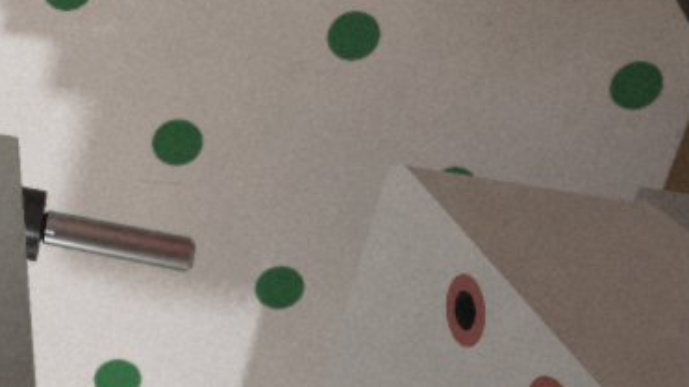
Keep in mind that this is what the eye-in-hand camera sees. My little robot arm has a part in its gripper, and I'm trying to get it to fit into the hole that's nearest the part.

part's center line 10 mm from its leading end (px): (108, 239)
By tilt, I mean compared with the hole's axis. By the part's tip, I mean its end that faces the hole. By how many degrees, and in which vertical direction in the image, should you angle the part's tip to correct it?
2° up
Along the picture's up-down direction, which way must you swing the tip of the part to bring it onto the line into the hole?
Upward
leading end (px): (193, 255)
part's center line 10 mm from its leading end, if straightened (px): (109, 242)
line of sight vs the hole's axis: 60°
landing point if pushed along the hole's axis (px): (476, 300)
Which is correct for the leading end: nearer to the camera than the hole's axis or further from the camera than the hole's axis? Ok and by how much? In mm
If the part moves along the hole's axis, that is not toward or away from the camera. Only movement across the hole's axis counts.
2.3 mm nearer
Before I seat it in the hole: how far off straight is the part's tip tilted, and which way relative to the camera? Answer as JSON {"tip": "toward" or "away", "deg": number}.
{"tip": "toward", "deg": 10}
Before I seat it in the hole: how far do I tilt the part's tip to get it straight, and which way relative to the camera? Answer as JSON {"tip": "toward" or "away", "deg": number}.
{"tip": "away", "deg": 10}
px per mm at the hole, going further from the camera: 4.8
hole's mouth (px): (465, 310)
